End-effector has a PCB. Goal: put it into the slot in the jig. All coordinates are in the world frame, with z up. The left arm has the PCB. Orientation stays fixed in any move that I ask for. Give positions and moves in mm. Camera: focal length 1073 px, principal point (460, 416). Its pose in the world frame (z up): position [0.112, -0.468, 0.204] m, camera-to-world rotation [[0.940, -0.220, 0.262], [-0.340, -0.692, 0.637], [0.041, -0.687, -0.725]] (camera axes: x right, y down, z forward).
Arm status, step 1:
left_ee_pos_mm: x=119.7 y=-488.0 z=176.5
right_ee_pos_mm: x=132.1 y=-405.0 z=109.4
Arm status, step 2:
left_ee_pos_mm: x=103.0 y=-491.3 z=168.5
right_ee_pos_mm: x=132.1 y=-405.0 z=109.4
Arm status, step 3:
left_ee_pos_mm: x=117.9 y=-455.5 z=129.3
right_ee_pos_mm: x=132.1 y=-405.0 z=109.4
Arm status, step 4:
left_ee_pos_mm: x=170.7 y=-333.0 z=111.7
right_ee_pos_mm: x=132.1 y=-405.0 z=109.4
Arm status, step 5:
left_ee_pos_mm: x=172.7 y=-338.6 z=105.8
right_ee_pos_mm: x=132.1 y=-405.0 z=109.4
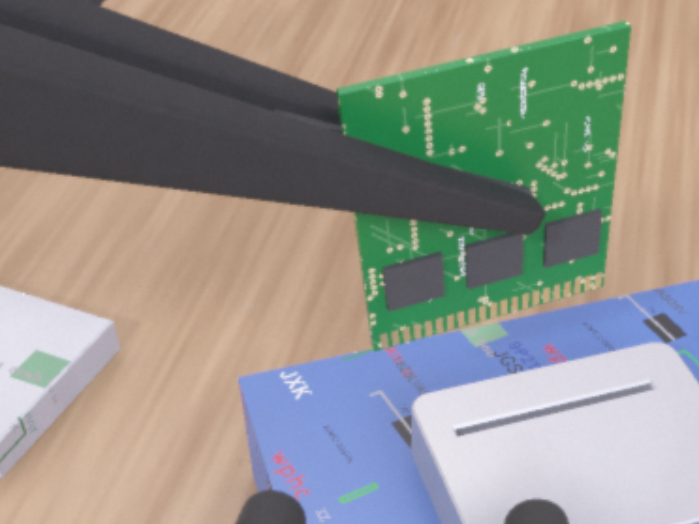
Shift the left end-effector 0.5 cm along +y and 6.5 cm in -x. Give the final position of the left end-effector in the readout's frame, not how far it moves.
x=107.7 y=-333.6 z=105.8
